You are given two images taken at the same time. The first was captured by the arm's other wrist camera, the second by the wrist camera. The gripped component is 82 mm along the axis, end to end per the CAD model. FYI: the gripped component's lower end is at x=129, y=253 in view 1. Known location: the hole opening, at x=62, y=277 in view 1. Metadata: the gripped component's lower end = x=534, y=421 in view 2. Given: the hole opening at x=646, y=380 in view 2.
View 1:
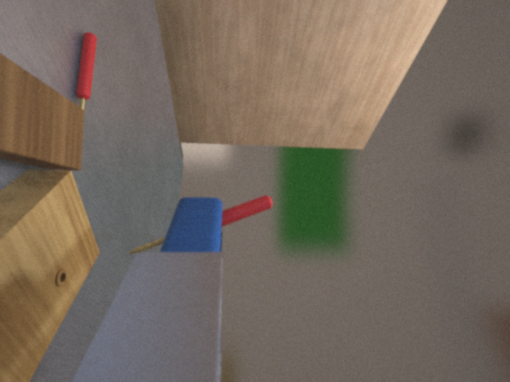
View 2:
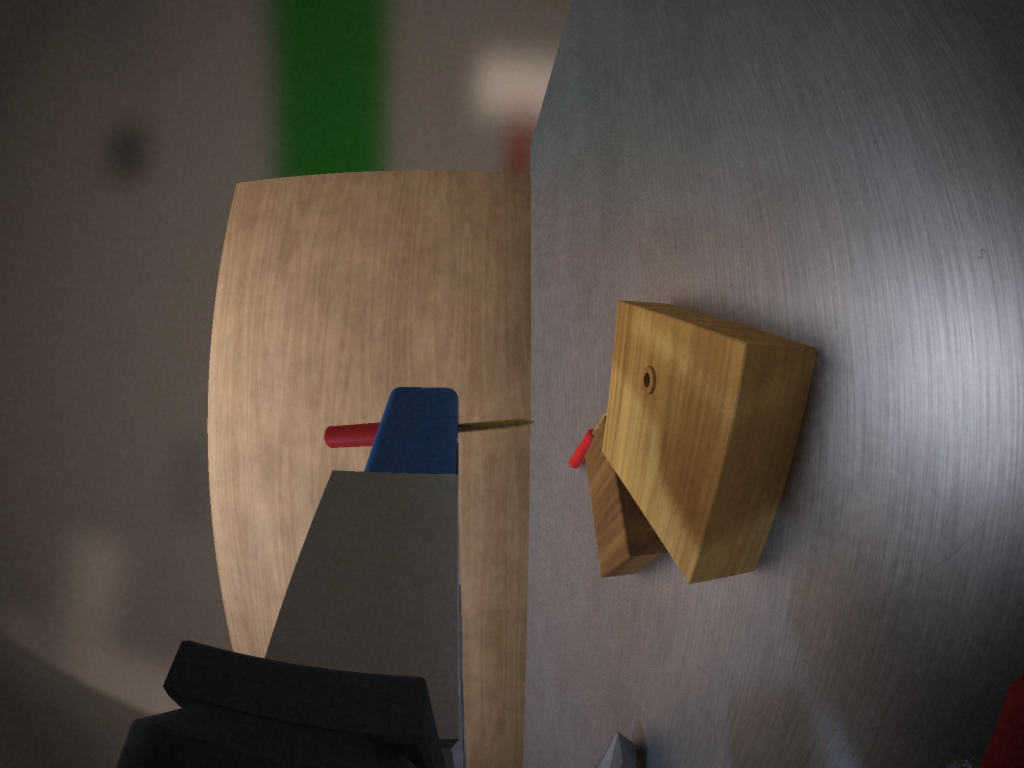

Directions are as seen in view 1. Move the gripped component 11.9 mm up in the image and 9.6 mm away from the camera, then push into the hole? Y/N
No. That move goes the wrong way. Tilt the gripped component's rear end 21 deg down in the image and 2 deg towards the camera, pivoting on its tip. Move the gripped component 11.9 mm down in the image and 9.6 mm away from the camera. Then push it straight in.

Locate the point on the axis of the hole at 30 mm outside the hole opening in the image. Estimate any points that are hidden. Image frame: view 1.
x=122, y=276

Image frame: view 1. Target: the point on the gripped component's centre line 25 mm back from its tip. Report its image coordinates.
x=176, y=235

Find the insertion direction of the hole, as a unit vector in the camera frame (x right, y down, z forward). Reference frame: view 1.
[-0.99, -0.02, -0.10]

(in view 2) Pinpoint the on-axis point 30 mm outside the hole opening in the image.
x=556, y=378

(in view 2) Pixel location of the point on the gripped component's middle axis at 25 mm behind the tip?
x=461, y=428

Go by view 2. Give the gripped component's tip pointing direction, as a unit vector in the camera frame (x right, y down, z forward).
[0.96, -0.11, -0.25]

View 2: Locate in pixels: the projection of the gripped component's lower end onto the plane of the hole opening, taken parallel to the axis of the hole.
x=638, y=421

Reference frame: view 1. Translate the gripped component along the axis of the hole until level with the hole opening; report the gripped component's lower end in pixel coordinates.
x=56, y=253
